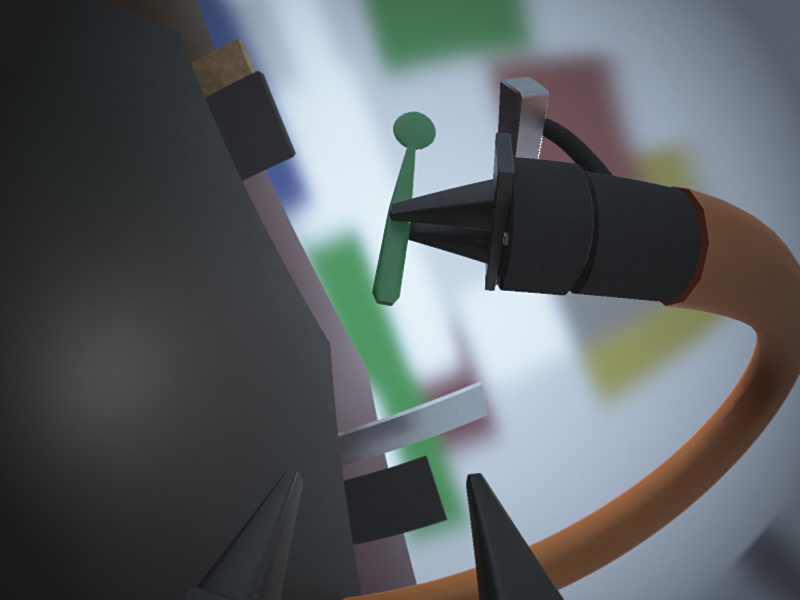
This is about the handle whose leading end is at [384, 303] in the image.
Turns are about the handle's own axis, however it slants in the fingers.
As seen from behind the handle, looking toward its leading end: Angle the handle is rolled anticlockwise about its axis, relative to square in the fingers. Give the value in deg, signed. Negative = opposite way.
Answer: 19

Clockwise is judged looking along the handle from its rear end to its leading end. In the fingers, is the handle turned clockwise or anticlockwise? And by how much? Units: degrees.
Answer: 19° anticlockwise

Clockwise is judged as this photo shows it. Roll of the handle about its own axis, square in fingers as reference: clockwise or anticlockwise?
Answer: clockwise

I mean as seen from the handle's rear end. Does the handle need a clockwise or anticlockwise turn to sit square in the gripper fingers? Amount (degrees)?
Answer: 19° clockwise
